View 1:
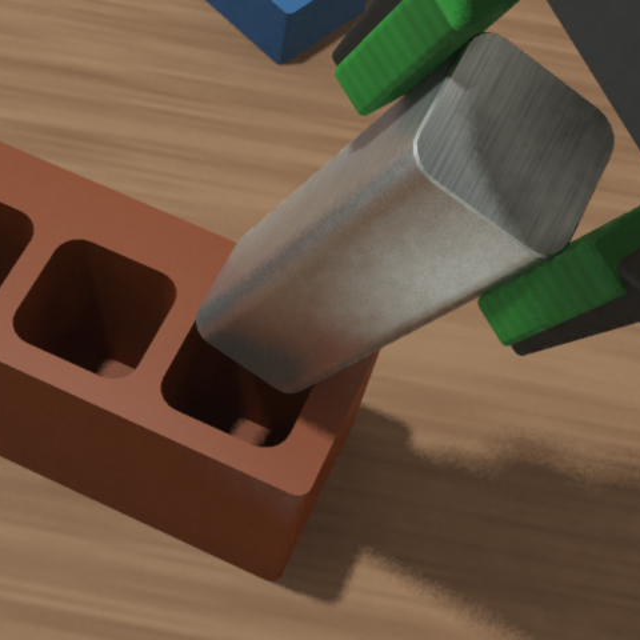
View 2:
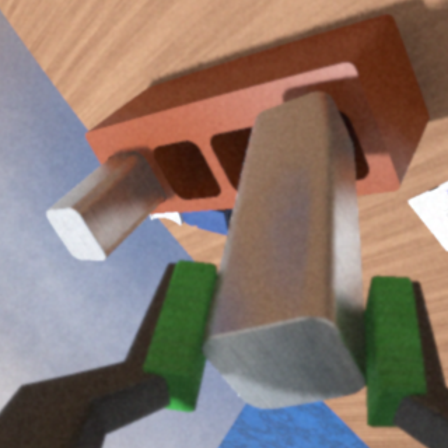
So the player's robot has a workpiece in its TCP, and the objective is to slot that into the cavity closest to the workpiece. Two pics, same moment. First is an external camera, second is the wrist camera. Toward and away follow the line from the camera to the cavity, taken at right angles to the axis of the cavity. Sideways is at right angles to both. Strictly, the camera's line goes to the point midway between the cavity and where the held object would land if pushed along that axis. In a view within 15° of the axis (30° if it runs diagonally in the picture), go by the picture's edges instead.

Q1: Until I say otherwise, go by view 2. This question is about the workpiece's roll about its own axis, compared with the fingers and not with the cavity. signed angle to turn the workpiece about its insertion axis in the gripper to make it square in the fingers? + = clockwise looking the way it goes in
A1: +26°
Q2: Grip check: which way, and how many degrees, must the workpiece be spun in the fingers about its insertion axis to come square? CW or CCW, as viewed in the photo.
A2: CW 26°
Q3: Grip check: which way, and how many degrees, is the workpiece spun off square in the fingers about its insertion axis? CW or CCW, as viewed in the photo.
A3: CCW 26°
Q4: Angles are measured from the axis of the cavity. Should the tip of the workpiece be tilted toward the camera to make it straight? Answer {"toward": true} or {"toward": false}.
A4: {"toward": true}
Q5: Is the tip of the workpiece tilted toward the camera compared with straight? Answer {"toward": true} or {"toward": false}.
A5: {"toward": false}
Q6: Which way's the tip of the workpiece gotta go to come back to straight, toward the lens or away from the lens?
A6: Toward
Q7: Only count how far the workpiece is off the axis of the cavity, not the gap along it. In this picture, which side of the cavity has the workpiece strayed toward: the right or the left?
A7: It has strayed toward the left.
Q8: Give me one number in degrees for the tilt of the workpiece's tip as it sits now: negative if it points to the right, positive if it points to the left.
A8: +17°
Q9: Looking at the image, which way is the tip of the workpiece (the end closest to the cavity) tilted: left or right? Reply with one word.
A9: left
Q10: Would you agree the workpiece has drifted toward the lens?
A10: Yes
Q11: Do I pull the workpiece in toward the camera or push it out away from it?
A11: Push it out away from the camera, 6.6 mm.
